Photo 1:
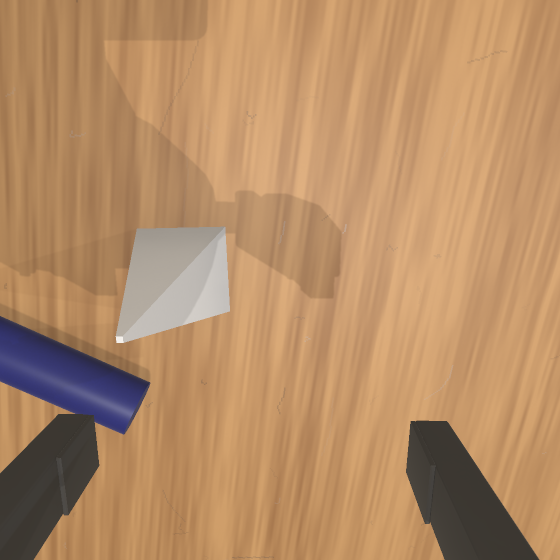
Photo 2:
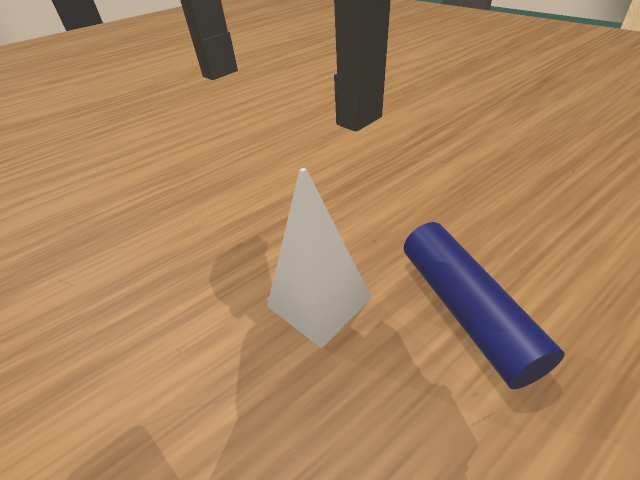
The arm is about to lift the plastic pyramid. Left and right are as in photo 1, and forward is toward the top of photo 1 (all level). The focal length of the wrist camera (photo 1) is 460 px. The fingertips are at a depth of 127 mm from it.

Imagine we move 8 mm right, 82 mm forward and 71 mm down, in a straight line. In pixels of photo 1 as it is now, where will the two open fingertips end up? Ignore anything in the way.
(171, 142) and (397, 143)

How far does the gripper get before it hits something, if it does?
About 27 mm
